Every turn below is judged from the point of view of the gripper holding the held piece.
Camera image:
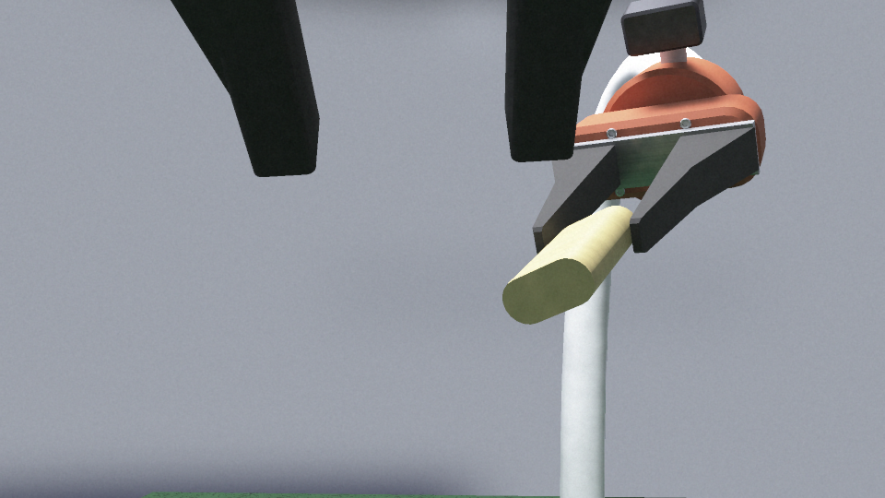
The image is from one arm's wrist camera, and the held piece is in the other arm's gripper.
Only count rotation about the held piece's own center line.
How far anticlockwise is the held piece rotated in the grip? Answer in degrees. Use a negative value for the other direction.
-20.6
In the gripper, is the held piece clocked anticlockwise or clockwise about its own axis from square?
clockwise
